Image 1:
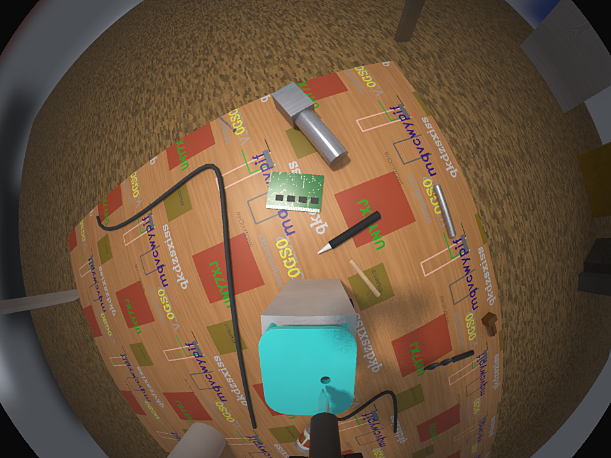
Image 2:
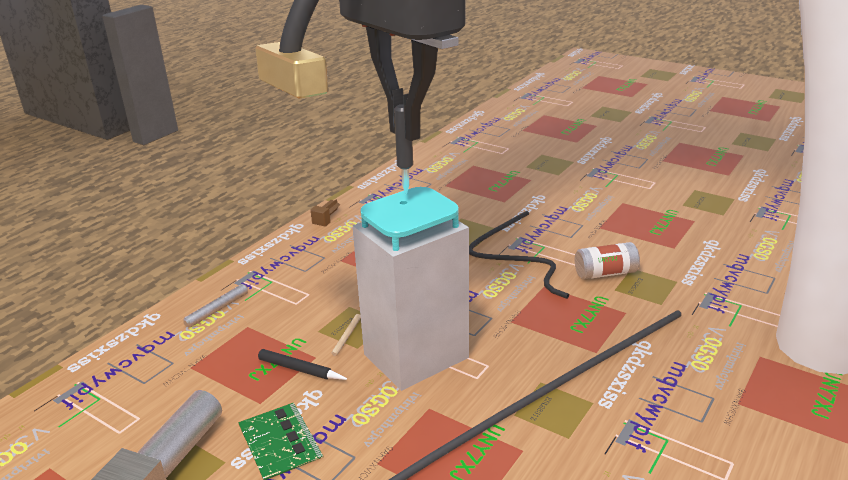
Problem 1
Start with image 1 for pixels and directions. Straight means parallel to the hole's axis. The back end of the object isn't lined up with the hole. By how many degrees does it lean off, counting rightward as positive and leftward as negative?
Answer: +1.6°

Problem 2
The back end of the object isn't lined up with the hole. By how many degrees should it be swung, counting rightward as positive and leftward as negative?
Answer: -1.6°

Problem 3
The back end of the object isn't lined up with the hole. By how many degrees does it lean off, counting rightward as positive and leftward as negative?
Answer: +1.6°

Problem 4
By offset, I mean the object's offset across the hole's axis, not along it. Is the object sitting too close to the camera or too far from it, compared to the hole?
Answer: Too far

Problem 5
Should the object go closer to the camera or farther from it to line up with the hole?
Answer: Closer

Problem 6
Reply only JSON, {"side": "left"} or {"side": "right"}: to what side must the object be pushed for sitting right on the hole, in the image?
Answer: {"side": "right"}

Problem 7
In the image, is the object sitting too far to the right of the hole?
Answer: No

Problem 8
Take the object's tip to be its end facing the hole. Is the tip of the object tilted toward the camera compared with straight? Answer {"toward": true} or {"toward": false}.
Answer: {"toward": true}

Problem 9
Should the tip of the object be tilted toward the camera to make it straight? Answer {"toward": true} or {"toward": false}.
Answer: {"toward": false}

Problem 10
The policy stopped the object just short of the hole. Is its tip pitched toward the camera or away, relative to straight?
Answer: Its tip is pitched toward the camera.
